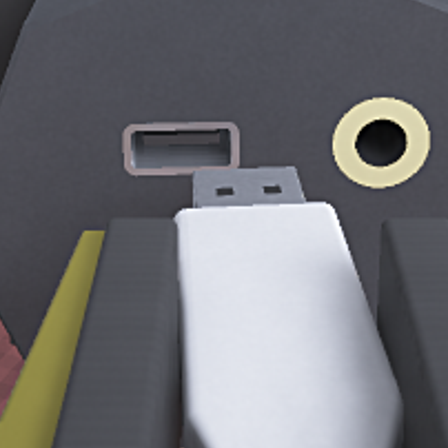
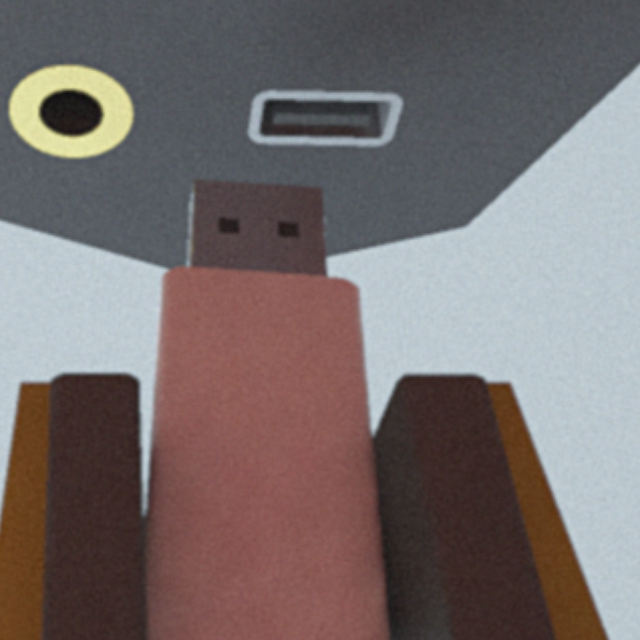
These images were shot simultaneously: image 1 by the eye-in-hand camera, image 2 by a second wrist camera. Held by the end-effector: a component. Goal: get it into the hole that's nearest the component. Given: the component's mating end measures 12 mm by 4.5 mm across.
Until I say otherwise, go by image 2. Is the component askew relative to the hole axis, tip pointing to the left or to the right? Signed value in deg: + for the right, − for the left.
3

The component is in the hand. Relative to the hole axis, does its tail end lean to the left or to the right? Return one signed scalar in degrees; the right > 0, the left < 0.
-3

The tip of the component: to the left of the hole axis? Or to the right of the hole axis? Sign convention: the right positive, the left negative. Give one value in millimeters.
-7

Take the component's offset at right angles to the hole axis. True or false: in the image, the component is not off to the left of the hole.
False
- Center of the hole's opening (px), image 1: [181, 148]
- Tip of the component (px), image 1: [243, 185]
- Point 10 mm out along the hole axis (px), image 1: [180, 185]
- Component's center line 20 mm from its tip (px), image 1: [262, 280]
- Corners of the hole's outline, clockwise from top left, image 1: [130, 131], [231, 128], [231, 165], [132, 168]
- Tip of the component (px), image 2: [255, 197]
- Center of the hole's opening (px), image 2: [324, 118]
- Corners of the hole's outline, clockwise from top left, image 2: [263, 98], [393, 100], [382, 138], [257, 135]
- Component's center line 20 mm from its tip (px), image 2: [256, 376]
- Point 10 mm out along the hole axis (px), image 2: [333, 192]
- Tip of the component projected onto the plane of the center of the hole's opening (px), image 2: [249, 118]
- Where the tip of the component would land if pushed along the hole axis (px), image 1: [240, 145]

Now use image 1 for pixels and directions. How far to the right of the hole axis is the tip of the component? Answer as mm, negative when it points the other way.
7

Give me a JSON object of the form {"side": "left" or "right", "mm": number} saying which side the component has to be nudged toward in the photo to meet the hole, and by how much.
{"side": "left", "mm": 7}

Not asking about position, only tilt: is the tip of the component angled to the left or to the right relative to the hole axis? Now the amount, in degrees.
3 degrees left
